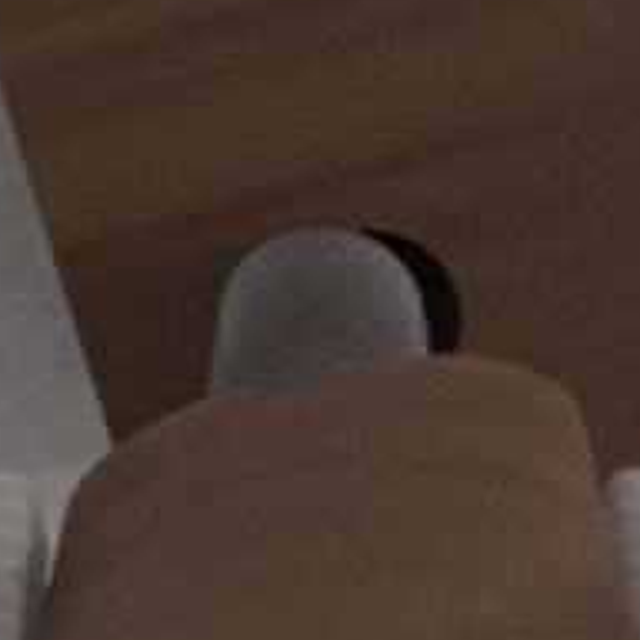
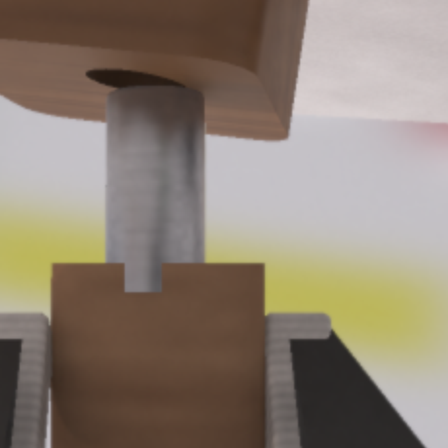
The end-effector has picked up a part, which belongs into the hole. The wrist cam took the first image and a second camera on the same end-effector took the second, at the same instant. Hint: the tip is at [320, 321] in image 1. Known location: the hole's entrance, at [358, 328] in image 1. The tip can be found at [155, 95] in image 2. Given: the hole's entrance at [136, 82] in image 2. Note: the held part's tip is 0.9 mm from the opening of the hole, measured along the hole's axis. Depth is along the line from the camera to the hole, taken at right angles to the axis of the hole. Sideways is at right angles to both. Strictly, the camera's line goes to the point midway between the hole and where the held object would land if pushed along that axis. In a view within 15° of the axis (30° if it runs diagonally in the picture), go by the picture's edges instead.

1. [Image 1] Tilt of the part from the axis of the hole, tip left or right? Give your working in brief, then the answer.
Tip at [320, 321]
30 mm back along its center line: [321, 596]
If it were straight, that would be at [434, 587]
The difference has a component of 106.8 px left
At about 24.72 px/mm, that's 106.8 / 24.72 = 4.3 mm
Its back end leans asin(4.3 / 30) = 8° that way, so its tip points right
Answer: Right
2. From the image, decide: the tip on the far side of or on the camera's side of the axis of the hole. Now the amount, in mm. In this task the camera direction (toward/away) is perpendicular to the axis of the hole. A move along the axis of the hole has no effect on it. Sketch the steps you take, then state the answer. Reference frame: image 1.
Image 1: tip at [320, 321], hole at [358, 328]
Image 2: tip at [155, 95], hole at [136, 82]
Let g be the gap along the axis, d the offset away from image 1's camera, and s the offset to the right in image 1
s ≈ -1.7 mm
In image 1 it looks -1.2 mm out along the axis: 0.4 g + 0.92 d + 0.02 s = -1.2
In image 2 it looks 1.0 mm out along the axis: 0.98 g - 0.18 d + 0.08 s = 1.0
Solving: g = 0.9 mm, d = -1.6 mm
Answer: 1.6 mm to the camera's side
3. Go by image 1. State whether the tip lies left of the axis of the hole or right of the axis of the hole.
Left
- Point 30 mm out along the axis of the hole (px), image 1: [481, 592]
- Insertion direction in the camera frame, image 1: [-0.15, -0.33, 0.93]
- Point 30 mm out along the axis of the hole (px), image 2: [94, 354]
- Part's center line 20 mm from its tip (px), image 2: [155, 276]
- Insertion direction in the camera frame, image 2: [0.15, -0.99, 0.03]
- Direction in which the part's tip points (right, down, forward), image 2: [0.00, -1.00, 0.04]
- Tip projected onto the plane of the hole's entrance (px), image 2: [156, 87]
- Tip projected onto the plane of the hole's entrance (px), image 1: [318, 315]
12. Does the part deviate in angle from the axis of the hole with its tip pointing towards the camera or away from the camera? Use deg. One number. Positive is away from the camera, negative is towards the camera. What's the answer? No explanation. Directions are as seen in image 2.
1
